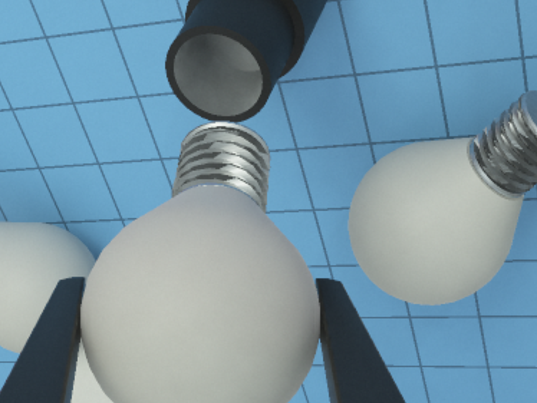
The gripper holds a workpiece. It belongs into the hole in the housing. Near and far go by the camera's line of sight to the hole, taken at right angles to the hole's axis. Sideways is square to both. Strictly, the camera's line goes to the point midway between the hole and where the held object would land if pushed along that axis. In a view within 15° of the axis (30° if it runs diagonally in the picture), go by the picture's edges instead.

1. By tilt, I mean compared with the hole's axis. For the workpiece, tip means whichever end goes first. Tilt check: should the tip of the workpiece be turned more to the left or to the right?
right
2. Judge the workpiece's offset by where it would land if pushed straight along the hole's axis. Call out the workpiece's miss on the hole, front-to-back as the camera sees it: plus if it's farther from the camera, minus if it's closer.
+2.5 mm
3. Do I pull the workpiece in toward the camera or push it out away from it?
Pull it in toward the camera, 2.5 mm.
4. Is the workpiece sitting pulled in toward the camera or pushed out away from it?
Pushed out away from the camera, 2.5 mm.
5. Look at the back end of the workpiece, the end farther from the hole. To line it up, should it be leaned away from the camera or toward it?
Toward it
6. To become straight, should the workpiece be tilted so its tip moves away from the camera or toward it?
It should be tilted so its tip moves away from the camera.
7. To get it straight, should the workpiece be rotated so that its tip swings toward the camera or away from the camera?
Away from the camera
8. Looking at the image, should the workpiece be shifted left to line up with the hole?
Yes
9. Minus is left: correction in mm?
-8.2 mm
